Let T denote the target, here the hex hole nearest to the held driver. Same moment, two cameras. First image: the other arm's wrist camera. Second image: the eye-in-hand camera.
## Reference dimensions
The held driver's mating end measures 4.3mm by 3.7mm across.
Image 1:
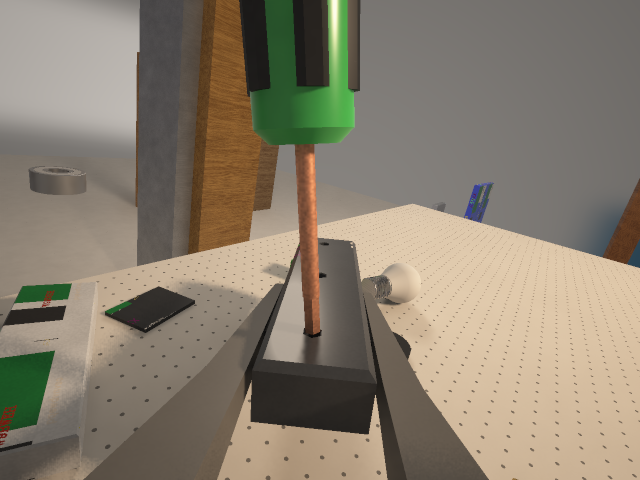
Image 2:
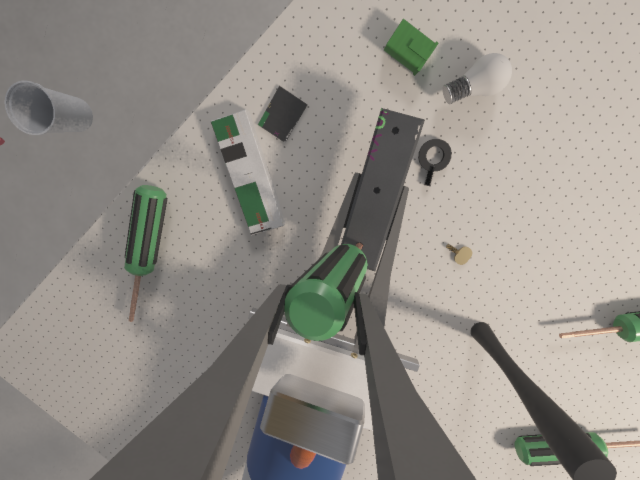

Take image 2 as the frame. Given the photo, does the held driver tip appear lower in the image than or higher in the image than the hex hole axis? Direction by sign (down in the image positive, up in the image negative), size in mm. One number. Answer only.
0.0

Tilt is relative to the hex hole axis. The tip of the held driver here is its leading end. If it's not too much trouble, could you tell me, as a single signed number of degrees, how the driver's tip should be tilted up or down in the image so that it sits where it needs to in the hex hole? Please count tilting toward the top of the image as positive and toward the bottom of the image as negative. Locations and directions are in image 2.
+2°

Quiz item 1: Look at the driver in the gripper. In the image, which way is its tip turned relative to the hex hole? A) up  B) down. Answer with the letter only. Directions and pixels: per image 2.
B

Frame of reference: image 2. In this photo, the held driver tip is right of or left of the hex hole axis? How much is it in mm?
0.0 mm

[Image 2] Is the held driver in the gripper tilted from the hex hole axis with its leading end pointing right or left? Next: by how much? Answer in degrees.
right, 7°

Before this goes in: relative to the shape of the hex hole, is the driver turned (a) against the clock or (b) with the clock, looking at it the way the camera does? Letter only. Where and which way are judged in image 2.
a
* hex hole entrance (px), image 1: [312, 332]
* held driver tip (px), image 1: [312, 330]
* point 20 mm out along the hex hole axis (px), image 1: [319, 259]
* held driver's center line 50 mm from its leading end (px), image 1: [303, 126]
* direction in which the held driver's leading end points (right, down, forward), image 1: [0.03, 0.96, 0.29]
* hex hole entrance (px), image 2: [359, 245]
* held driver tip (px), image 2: [359, 245]
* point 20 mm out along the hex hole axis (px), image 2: [358, 253]
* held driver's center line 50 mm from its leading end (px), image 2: [346, 264]
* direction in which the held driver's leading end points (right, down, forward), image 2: [0.24, -0.18, 0.95]
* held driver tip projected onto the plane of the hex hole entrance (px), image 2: [359, 245]
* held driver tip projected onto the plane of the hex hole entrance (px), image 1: [312, 332]

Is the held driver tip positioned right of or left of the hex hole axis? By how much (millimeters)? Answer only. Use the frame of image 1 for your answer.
0.0 mm
